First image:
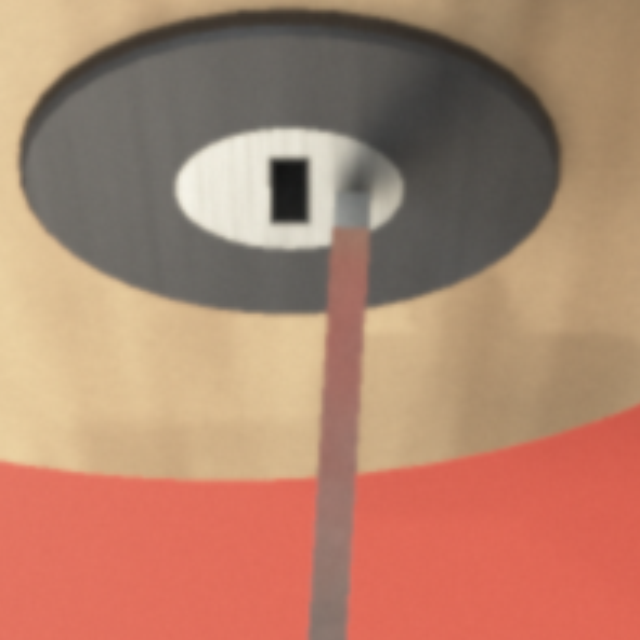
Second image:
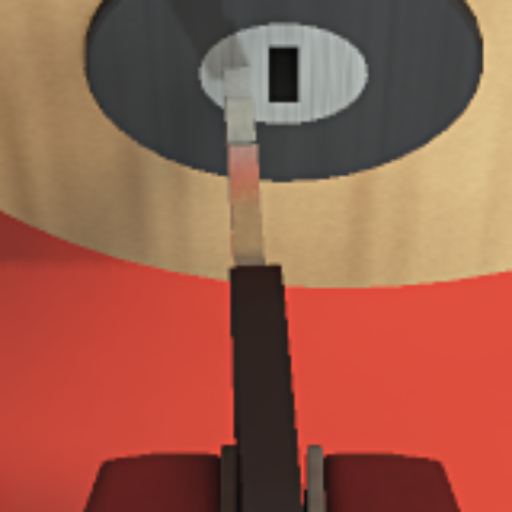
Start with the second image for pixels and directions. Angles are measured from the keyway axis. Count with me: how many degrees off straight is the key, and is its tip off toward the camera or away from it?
12 degrees, away from the camera.

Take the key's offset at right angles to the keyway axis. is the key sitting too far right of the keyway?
no

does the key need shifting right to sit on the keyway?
yes

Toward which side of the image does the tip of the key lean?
Left
